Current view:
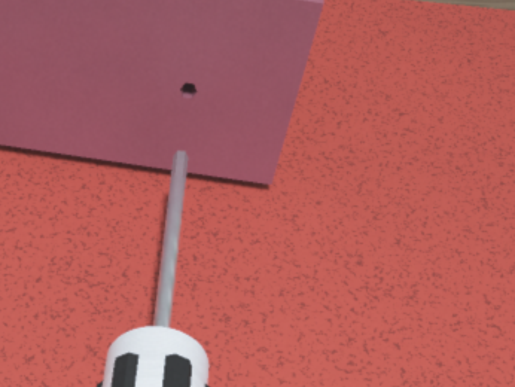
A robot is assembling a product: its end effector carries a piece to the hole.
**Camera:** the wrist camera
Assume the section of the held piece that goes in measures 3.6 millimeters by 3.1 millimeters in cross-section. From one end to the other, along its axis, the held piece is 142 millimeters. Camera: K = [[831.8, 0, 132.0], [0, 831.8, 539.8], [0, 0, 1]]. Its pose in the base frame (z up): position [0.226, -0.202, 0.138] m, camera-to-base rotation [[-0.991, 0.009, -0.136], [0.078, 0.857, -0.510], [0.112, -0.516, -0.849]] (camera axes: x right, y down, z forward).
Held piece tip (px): (180,156)
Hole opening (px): (188,90)
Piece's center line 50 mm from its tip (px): (164,300)
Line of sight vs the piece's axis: 33°
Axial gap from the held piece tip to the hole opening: 15 mm
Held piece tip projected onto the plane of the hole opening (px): (183,120)
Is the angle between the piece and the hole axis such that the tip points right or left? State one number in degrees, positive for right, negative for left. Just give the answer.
1
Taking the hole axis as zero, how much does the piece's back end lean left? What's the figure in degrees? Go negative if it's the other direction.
1
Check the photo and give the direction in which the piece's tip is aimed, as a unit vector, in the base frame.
[-0.18, -0.98, 0.00]
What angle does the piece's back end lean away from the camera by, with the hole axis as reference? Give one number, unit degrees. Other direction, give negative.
0
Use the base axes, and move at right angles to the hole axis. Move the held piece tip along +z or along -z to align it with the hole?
+z
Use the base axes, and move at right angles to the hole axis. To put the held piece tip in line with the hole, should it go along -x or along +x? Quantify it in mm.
0 mm
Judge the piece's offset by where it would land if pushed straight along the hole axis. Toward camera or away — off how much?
7 mm away from the camera.
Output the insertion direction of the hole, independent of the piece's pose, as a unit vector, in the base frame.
[-0.15, -0.99, 0.00]
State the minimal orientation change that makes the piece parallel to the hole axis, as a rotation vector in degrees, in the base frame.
[0, 0, 1]
